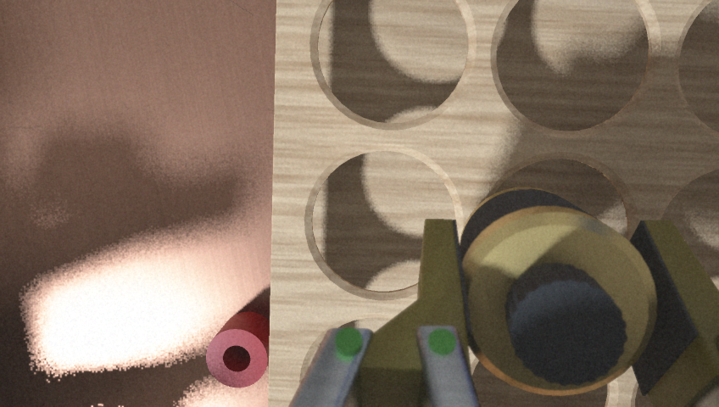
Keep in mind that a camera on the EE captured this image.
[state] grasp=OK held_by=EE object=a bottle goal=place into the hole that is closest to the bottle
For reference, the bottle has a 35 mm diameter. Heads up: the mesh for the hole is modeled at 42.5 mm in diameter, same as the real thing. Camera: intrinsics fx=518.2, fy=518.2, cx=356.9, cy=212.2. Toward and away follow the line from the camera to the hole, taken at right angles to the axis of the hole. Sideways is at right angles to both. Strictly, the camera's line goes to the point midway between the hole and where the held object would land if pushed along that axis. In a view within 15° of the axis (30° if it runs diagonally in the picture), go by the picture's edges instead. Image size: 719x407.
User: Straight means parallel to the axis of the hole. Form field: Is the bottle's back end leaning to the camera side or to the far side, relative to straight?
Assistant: The back end leans 8° to the camera side.

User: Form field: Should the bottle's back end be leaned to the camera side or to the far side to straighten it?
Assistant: The back end should be leaned 8° to the far side.

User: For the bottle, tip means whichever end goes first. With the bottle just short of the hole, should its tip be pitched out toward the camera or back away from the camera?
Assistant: Out toward the camera

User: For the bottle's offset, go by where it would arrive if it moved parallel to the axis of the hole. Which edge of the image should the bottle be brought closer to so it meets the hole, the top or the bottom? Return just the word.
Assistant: top

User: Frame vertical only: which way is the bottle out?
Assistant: Toward the bottom

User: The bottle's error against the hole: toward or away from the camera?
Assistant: Toward
